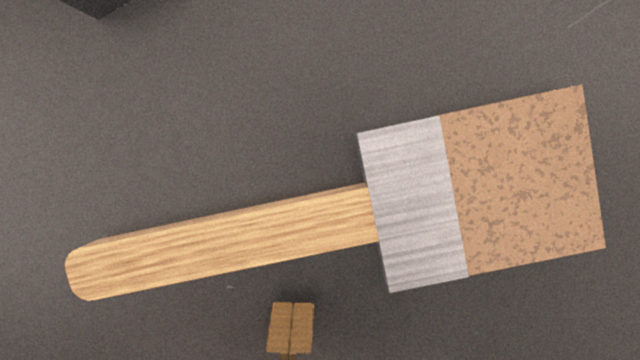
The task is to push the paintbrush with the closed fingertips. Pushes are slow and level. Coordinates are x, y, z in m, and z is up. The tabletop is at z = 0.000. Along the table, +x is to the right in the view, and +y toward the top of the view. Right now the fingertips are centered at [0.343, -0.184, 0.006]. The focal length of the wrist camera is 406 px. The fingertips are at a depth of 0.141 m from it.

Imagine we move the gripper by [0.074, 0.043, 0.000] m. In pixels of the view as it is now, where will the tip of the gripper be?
[515, 189]

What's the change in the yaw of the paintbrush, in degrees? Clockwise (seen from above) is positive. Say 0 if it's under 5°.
-27

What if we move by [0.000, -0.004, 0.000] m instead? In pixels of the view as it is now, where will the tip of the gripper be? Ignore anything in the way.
[293, 322]
